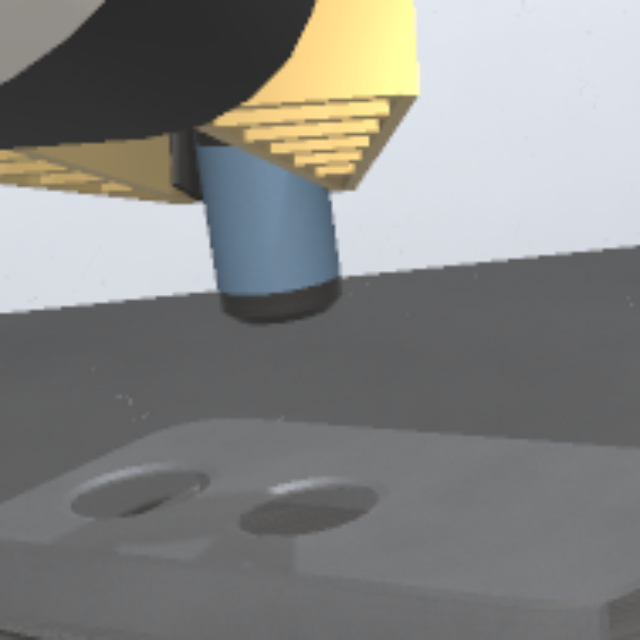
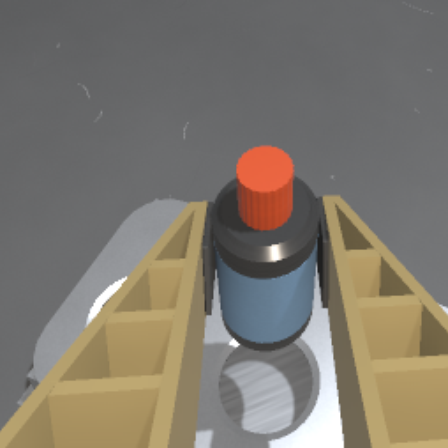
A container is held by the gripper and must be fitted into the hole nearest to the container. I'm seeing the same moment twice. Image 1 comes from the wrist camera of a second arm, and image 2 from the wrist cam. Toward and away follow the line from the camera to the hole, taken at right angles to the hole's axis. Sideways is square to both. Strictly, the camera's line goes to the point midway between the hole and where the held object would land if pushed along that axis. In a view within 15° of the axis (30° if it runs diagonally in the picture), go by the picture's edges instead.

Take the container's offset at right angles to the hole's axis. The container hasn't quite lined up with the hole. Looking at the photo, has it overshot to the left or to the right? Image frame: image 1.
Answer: It has overshot to the right.
